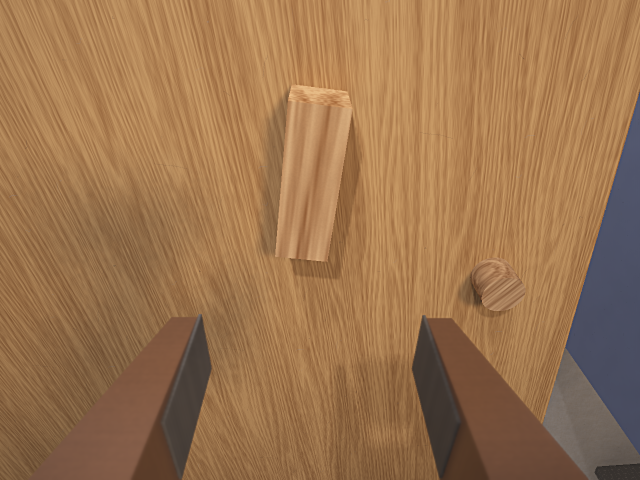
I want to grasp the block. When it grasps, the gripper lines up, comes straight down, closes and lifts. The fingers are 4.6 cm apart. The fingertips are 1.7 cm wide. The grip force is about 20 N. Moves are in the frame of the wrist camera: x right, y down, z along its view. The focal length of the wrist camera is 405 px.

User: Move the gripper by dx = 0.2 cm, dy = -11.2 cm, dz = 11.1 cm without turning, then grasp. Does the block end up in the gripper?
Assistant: No.

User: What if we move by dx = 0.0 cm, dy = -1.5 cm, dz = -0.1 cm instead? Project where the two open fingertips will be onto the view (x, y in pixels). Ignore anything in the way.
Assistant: [205, 273] and [417, 274]

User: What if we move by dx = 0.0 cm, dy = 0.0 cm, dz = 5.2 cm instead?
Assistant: [249, 304] and [380, 304]
